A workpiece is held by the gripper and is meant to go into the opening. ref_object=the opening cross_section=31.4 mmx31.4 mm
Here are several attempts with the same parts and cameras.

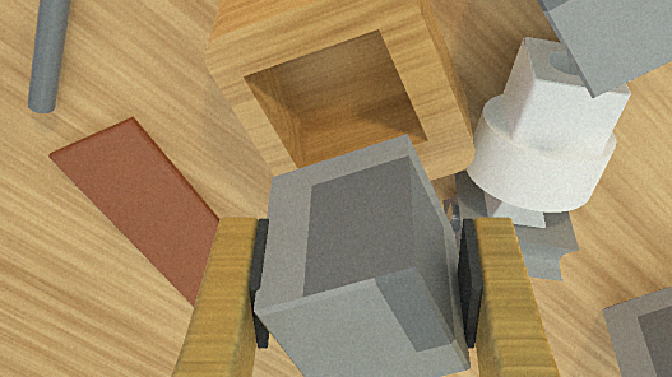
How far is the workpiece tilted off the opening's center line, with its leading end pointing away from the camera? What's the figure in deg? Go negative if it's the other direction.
0
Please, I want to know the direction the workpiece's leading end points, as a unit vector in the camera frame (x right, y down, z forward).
[0.00, -0.64, 0.77]
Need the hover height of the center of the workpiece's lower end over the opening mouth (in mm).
17.1 mm

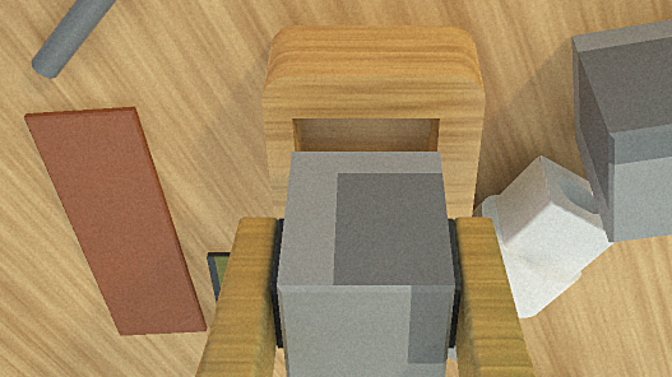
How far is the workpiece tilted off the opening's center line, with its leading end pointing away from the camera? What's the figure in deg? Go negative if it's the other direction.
0
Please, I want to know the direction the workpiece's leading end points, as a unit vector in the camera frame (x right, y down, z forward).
[0.00, -0.65, 0.76]
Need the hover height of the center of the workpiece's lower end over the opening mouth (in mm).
9.7 mm

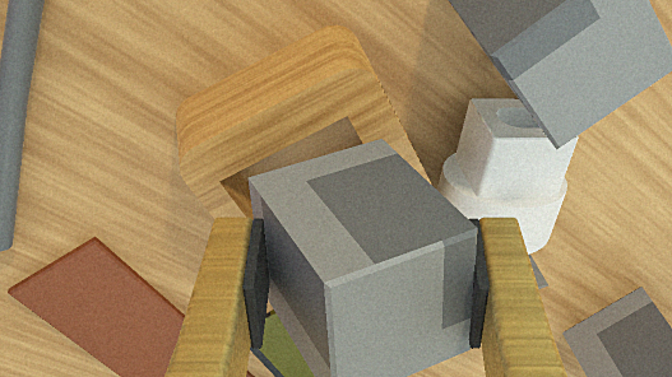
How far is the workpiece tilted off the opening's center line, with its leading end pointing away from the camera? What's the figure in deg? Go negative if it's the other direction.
1
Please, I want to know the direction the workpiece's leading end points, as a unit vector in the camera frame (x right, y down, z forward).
[-0.46, -0.47, 0.75]
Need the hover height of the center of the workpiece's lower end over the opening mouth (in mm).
10.2 mm
